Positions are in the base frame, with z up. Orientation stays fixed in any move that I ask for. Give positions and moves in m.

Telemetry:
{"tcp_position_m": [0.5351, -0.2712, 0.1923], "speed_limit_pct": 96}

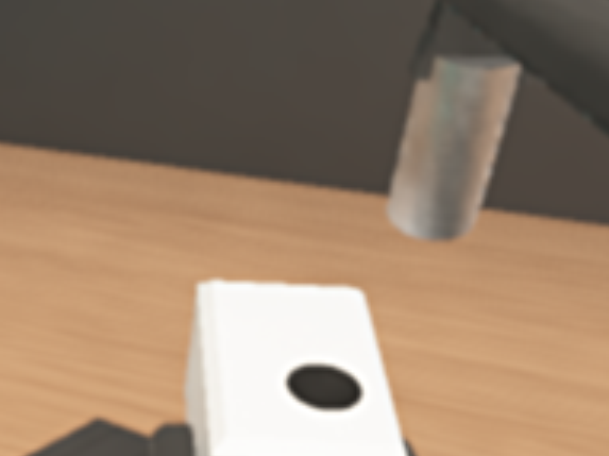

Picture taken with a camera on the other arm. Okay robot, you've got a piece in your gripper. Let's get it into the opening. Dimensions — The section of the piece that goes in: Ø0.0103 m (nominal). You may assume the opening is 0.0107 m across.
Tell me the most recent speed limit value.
96%
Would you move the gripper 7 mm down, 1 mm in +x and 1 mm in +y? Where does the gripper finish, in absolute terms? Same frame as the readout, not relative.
[0.5361, -0.2702, 0.1853]
